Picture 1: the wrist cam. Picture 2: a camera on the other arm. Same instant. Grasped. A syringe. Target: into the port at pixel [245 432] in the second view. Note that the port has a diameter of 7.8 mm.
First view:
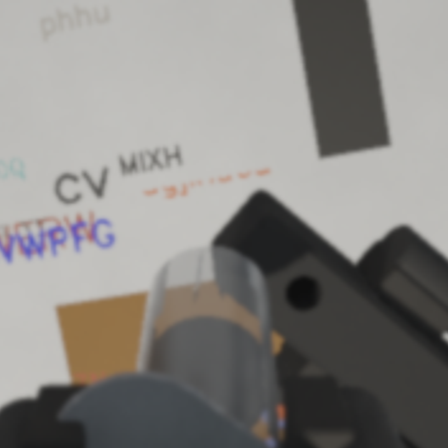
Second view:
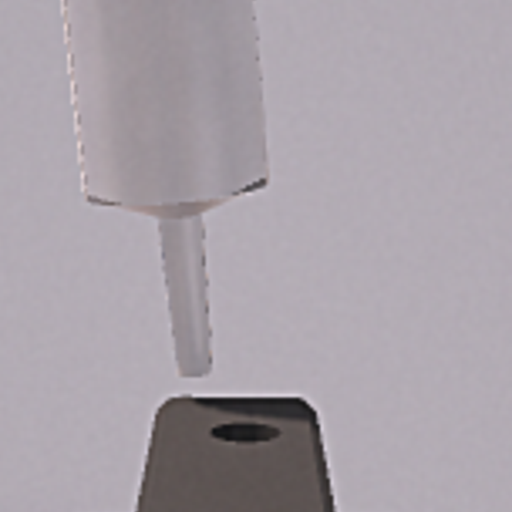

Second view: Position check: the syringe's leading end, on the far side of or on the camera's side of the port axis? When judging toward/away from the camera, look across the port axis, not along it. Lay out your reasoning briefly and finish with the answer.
The second view: leading end at [195, 372], port at [245, 432]
The first view: leading end at [209, 257], port at [303, 293]
Let g be the gap along the axis, d the offset away from the second view's camera, and s the offset to the right in the second view
s ≈ -5.8 mm
In the second view it looks 7.2 mm out along the axis: 0.96 g + 0.28 d + 0.01 s = 7.2
In the first view it looks -12.9 mm out along the axis: 0.33 g - 0.81 d - 0.48 s = -12.9
Solving: g = 1.7 mm, d = 20.1 mm
So: far side
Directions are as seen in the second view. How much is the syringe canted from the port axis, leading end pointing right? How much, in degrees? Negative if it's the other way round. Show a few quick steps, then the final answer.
Leading end at [195, 372]
30 mm back along its center line: [170, 124]
If it were straight, that would be at [195, 122]
The difference has a component of 24.4 px left
At about 8.6 px/mm, that's 24.4 / 8.6 = 2.8 mm
Its rear end leans asin(2.8 / 30) = 5° that way, so its leading end points right
So: 5
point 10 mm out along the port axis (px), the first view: [309, 309]
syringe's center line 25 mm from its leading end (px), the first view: [208, 308]
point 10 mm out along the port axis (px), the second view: [246, 342]
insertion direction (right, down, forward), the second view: [-0.01, 0.97, 0.23]
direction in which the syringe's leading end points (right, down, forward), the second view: [0.08, 0.96, 0.25]
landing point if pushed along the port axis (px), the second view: [195, 386]
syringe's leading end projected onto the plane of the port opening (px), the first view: [209, 255]
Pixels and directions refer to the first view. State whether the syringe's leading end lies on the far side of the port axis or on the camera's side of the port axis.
camera's side
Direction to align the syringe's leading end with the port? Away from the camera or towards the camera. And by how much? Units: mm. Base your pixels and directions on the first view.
12.5 mm away
